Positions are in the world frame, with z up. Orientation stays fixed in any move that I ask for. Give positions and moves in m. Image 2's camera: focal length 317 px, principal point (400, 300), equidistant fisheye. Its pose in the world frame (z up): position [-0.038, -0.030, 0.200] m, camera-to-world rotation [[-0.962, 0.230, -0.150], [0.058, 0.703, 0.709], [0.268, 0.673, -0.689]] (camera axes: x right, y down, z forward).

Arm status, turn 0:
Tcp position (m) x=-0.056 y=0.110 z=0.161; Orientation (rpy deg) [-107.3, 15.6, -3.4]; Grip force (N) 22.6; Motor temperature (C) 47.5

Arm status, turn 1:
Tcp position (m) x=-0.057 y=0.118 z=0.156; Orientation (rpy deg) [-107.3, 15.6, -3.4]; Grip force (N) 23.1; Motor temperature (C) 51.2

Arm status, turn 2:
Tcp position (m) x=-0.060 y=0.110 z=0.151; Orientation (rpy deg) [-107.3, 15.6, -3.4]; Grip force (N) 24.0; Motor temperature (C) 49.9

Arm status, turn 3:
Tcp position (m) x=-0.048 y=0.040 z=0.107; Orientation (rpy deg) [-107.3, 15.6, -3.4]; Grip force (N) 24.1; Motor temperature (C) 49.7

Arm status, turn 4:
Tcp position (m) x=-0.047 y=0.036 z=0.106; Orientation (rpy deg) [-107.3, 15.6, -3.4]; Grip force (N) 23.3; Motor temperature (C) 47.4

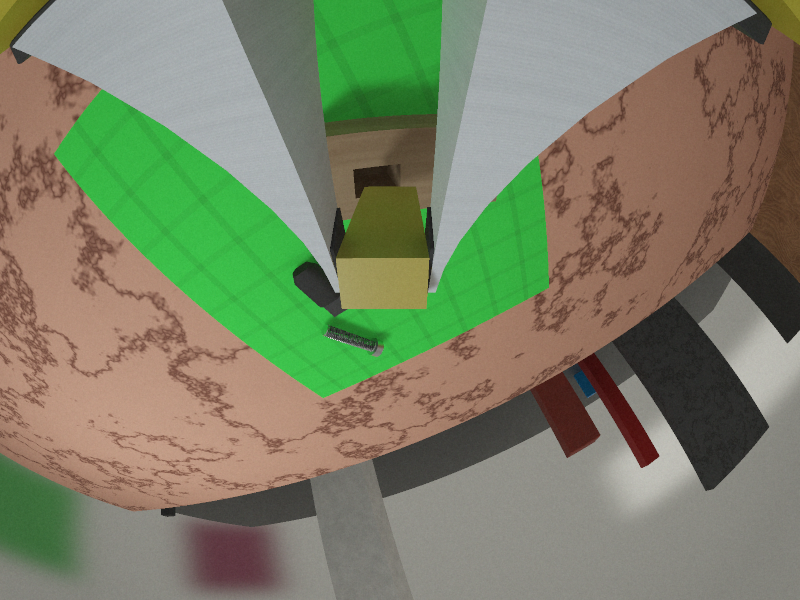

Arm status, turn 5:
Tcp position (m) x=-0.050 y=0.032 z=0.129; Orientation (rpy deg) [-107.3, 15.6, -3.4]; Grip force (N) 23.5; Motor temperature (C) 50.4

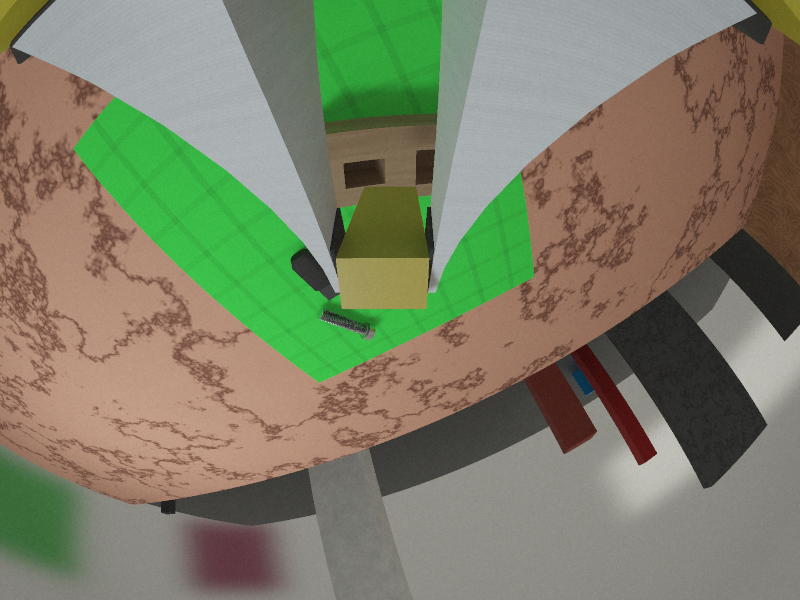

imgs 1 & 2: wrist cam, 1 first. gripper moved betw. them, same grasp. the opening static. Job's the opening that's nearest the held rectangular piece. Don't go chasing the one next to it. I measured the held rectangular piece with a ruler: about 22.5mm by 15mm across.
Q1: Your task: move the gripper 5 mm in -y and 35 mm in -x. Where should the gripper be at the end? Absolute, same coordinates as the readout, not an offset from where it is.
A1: x=-0.085 y=0.027 z=0.129
